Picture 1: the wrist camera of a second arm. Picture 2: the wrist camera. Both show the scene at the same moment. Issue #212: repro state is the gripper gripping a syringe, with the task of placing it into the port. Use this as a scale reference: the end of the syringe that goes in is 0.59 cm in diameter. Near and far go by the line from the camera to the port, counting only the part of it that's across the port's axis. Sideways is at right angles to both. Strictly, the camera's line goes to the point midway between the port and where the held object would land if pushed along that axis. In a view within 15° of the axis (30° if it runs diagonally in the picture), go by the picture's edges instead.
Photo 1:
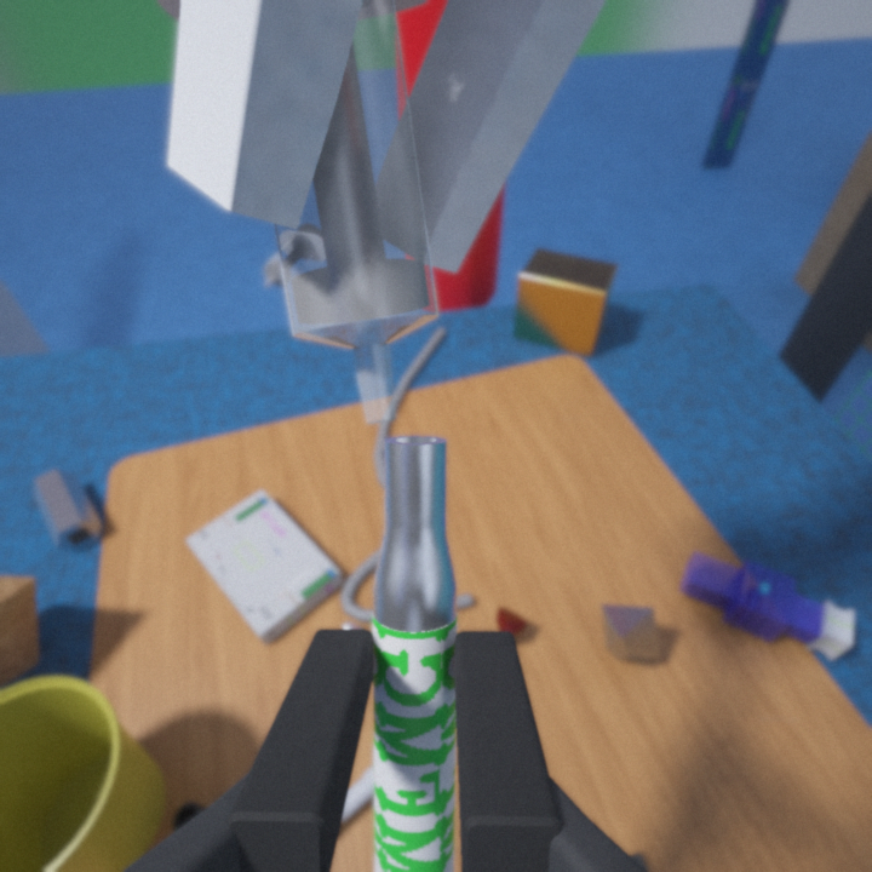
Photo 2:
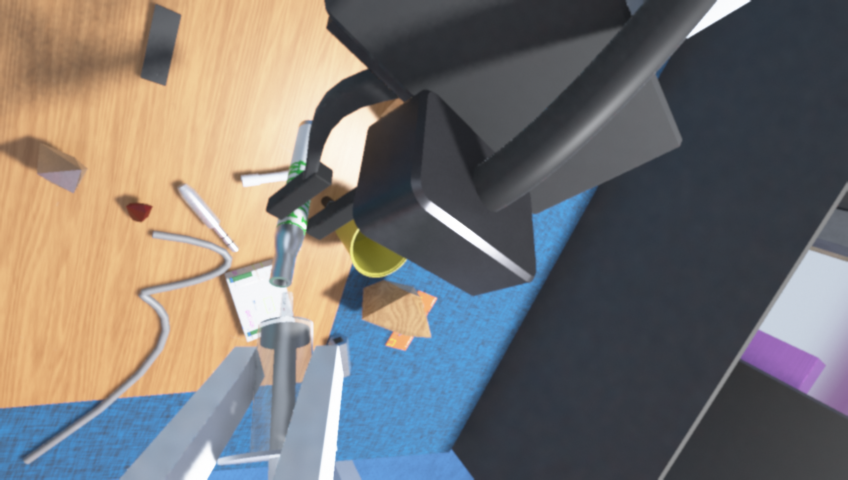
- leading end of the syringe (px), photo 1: [381, 421]
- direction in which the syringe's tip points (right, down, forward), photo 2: [-0.14, -0.87, 0.48]
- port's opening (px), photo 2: [280, 282]
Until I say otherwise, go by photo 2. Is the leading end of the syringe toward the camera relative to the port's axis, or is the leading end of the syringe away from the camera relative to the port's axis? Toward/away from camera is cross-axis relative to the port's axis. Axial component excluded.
away
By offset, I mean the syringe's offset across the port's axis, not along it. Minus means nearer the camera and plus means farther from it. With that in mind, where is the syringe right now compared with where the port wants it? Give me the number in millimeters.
+4 mm
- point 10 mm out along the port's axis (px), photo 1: [415, 375]
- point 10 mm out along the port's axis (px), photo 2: [276, 302]
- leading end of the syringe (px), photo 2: [287, 293]
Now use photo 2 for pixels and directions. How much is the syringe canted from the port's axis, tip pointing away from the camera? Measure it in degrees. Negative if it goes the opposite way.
-4
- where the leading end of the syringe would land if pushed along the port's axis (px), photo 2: [288, 288]
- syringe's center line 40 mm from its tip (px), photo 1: [339, 155]
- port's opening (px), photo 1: [415, 440]
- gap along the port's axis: 3 mm
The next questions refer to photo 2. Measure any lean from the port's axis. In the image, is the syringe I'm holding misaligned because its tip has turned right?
No
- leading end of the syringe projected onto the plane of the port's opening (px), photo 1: [382, 437]
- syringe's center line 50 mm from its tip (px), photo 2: [283, 411]
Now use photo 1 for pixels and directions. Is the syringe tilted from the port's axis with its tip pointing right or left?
right
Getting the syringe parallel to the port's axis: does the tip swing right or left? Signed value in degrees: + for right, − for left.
-9
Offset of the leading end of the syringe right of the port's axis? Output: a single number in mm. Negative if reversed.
-5
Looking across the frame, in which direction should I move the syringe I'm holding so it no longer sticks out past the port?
To the right.
